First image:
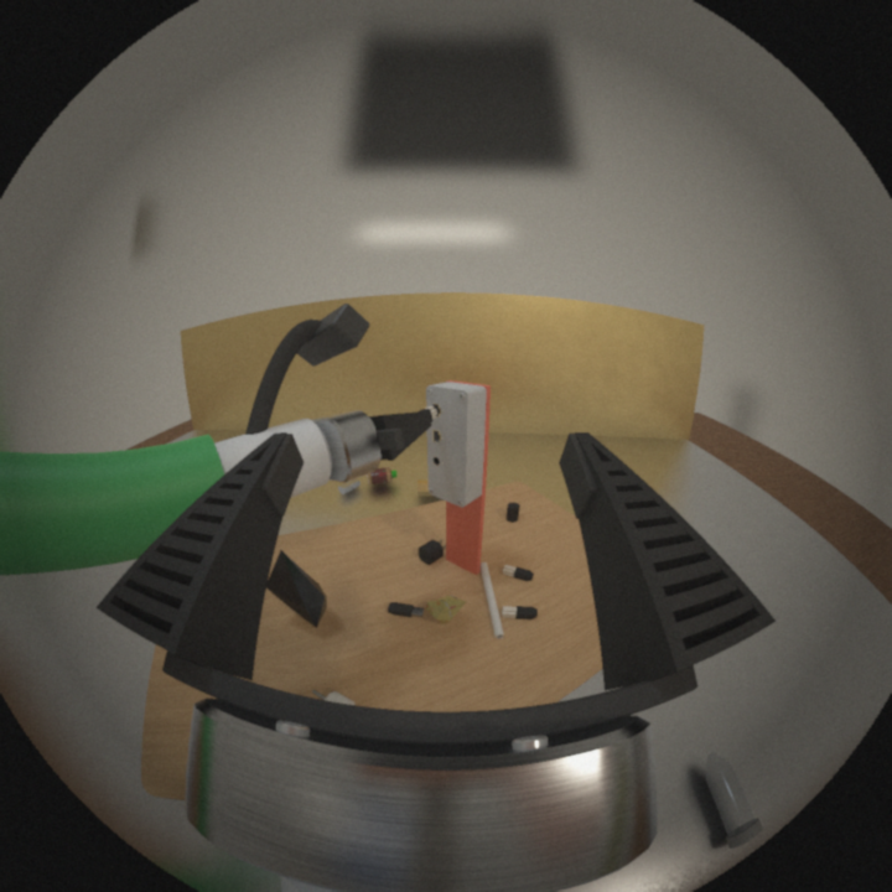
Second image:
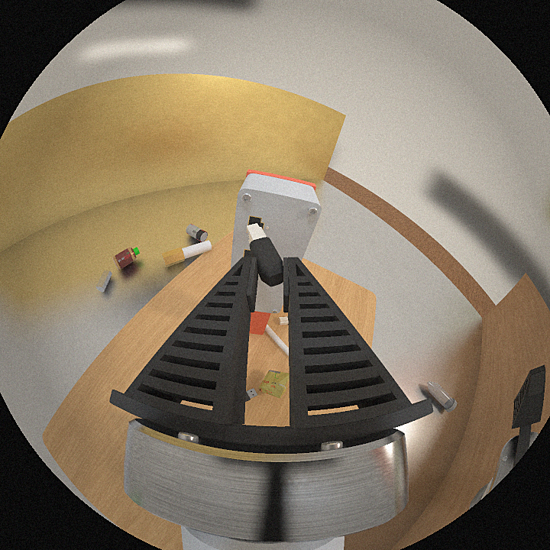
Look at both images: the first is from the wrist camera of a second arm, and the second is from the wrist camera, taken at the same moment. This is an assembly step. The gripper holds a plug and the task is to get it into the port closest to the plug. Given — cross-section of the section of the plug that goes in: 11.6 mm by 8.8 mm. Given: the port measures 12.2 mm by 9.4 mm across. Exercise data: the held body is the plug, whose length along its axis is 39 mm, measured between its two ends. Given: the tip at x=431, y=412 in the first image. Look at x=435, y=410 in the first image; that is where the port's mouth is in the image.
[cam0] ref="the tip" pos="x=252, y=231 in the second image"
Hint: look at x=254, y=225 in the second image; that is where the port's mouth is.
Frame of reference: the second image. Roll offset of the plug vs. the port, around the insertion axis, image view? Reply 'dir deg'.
ccw 13

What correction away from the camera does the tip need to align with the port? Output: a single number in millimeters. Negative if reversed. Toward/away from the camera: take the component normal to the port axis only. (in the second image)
-1

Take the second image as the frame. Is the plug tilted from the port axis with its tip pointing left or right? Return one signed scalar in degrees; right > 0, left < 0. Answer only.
-23
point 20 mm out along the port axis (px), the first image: x=421, y=414
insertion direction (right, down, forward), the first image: [0.64, -0.27, 0.72]
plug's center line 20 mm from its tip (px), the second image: x=263, y=253
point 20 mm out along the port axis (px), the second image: x=249, y=244
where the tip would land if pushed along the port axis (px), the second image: x=253, y=226
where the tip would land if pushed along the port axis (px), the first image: x=435, y=411
